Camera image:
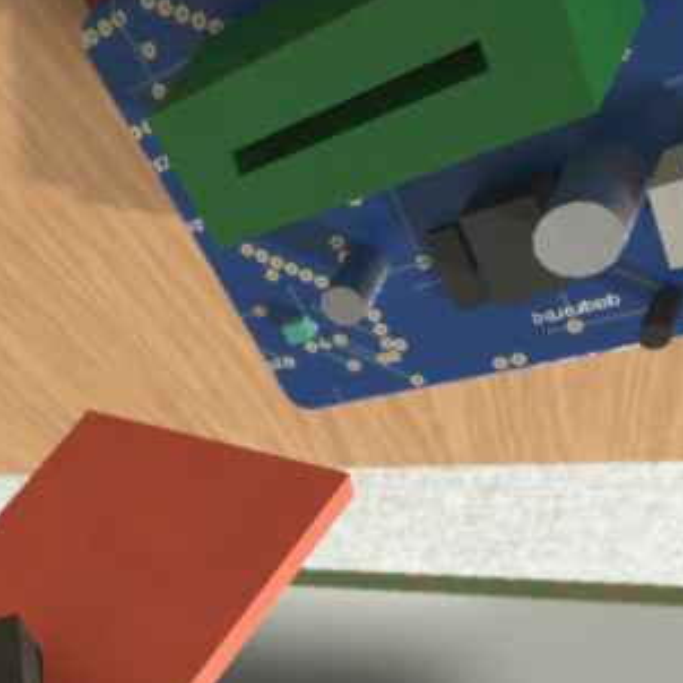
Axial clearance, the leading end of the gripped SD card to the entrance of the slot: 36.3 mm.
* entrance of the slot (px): [345, 116]
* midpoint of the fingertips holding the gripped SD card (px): [17, 668]
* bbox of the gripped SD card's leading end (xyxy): [89, 408, 356, 493]
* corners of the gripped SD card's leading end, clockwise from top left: [89, 408], [351, 471], [356, 493], [98, 427]
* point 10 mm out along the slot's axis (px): [300, 186]
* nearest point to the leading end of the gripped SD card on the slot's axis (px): [163, 404]
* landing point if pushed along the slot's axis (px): [384, 156]
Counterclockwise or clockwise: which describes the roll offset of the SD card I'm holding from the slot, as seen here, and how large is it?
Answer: Clockwise, 17°.
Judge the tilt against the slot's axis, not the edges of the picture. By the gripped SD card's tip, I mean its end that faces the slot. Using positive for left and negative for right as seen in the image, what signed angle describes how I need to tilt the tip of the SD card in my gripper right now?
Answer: 7°
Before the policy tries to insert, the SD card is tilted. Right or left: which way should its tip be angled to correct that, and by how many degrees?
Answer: Left, 7 degrees
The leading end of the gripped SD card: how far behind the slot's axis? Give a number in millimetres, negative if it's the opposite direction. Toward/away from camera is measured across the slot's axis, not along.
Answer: 1.3
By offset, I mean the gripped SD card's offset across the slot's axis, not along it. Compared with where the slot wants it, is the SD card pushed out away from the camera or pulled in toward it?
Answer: Pushed out
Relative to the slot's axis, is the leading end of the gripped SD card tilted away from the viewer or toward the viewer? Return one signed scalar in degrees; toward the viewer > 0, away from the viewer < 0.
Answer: 7
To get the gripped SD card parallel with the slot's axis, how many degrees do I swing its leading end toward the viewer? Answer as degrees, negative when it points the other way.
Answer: -7
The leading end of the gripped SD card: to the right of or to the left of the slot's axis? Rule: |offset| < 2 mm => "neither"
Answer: right
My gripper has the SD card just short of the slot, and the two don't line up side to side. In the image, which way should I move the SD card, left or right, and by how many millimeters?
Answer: Left, 4.8 mm
